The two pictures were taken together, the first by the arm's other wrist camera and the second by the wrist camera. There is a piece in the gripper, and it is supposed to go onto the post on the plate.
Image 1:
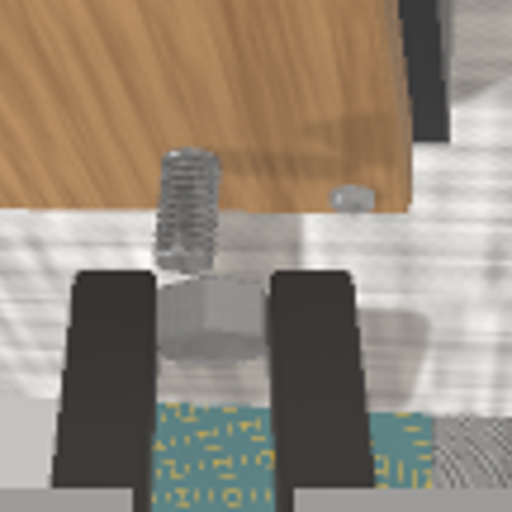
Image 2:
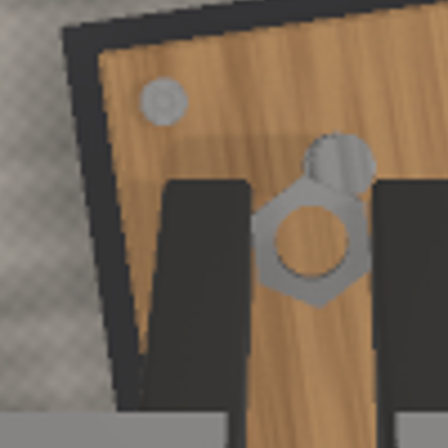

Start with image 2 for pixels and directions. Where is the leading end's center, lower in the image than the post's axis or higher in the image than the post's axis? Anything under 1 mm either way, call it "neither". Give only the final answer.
Lower
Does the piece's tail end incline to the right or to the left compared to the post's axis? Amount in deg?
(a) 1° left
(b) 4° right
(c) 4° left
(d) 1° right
c
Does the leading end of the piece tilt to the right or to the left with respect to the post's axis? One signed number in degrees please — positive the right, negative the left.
4
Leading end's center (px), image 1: (213, 294)
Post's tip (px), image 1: (183, 264)
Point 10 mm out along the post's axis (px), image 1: (174, 365)
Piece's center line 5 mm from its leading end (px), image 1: (213, 347)
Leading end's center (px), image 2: (311, 239)
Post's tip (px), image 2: (343, 166)
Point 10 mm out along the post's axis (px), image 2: (354, 168)
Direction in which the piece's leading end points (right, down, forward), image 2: [0.00, 0.03, 1.00]
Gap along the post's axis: 5.0 mm
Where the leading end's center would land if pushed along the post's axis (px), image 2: (307, 236)
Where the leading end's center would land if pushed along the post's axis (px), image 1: (217, 242)
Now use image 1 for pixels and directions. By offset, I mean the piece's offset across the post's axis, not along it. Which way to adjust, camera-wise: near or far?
Far.
